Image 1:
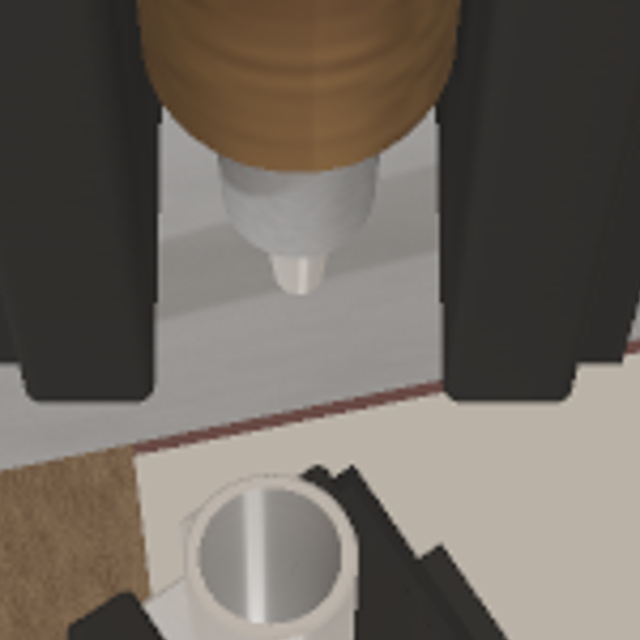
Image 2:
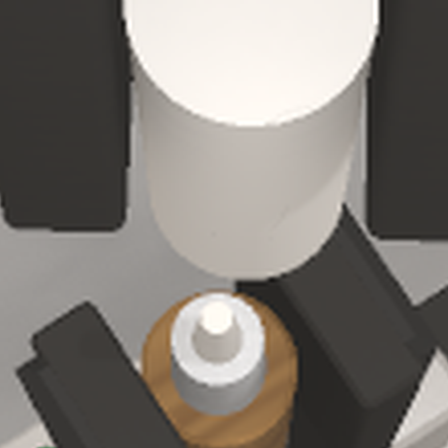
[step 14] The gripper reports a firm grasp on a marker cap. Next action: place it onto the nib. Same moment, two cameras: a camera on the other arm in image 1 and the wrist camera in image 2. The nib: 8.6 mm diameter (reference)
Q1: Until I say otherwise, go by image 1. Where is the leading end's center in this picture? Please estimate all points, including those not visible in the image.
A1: (270, 555)
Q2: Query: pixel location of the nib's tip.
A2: (298, 272)
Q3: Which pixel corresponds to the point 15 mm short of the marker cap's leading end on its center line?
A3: (272, 620)
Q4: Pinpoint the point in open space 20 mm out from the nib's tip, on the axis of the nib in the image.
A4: (298, 412)
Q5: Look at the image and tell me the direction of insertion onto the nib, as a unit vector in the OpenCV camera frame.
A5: [0.00, -0.40, -0.92]
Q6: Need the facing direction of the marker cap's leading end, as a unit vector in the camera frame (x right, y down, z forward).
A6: [0.00, -0.40, -0.92]
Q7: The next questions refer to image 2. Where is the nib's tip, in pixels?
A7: (217, 317)
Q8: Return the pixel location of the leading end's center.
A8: (246, 184)
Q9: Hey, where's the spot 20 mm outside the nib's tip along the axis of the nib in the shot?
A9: (215, 267)
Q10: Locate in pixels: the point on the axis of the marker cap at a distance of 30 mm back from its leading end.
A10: (250, 47)
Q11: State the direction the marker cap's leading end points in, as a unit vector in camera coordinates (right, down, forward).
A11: [0.01, 0.24, 0.97]
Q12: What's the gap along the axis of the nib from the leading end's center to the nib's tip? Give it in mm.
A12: 44.2 mm
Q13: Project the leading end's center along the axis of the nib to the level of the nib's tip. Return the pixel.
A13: (243, 313)
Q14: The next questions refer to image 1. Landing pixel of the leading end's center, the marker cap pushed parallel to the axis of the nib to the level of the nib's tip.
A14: (262, 287)
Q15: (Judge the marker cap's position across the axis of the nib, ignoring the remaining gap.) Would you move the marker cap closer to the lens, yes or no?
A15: No
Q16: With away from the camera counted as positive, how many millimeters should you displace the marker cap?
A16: 0.8 mm
